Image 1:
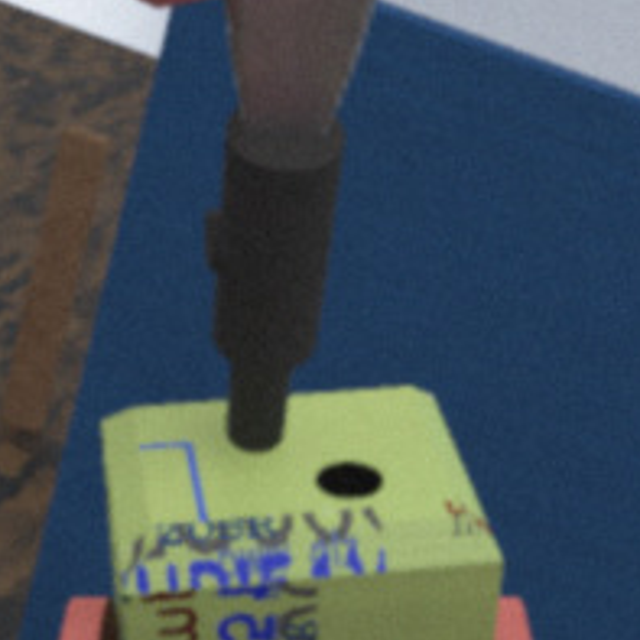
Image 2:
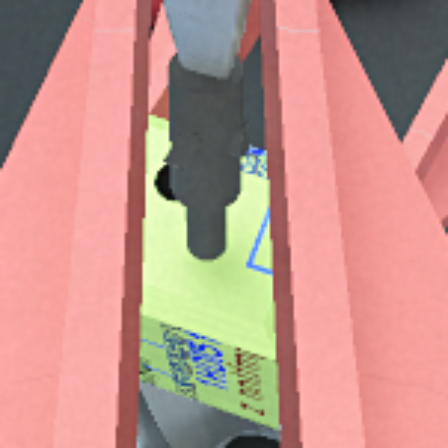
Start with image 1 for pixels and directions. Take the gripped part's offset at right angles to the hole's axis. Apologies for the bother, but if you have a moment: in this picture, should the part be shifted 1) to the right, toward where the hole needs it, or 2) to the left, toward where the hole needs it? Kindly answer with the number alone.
1
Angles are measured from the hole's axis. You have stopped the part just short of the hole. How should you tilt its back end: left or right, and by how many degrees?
Left, 5°
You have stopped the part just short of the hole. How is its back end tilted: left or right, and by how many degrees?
Right, 5°
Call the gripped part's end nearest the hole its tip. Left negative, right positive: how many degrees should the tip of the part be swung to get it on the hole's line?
5°
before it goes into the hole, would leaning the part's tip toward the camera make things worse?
no
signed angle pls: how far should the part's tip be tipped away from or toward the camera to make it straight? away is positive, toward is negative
-15°
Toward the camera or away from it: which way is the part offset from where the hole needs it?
Away
